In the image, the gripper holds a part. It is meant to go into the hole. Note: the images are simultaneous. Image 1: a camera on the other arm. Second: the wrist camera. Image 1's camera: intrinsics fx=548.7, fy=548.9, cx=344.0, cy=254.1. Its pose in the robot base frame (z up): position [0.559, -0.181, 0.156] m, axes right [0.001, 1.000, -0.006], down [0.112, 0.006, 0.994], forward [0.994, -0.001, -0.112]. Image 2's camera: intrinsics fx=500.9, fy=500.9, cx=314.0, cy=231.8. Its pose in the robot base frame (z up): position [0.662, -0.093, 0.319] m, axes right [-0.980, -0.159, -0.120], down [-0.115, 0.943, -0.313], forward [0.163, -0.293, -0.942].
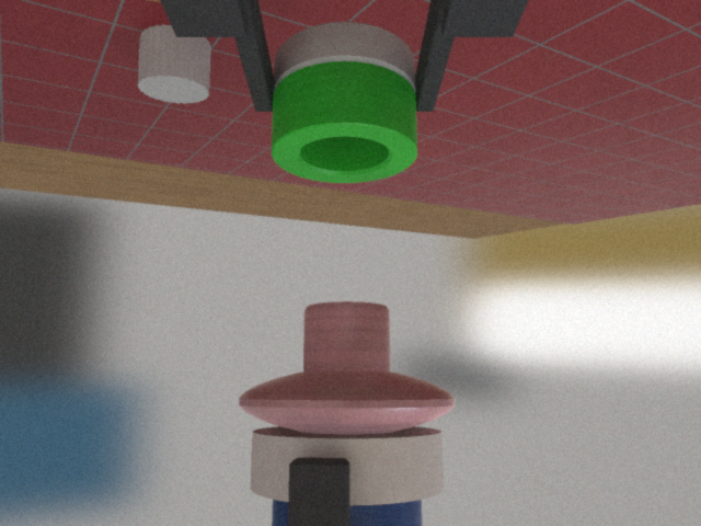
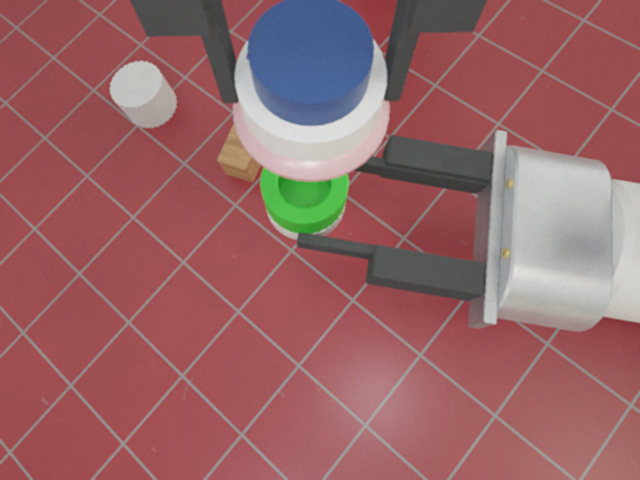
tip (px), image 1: (346, 307)
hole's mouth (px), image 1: (344, 157)
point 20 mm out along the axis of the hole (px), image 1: (344, 227)
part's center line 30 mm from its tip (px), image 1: (346, 432)
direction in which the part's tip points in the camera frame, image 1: [0.00, -0.97, 0.24]
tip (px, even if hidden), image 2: (311, 140)
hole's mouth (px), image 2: (304, 181)
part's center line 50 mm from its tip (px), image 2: (310, 56)
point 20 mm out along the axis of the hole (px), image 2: (303, 162)
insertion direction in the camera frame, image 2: [0.00, 0.29, 0.96]
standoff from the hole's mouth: 42.1 mm
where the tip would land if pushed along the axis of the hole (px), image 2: (312, 183)
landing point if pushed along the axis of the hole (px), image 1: (346, 152)
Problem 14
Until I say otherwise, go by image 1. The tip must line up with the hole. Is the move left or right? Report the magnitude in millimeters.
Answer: left, 0.6 mm
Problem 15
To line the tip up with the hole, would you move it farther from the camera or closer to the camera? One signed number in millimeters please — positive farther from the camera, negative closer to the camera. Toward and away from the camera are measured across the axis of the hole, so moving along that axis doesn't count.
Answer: 3.6
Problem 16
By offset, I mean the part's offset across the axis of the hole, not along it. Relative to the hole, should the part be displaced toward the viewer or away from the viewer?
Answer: Away from the viewer
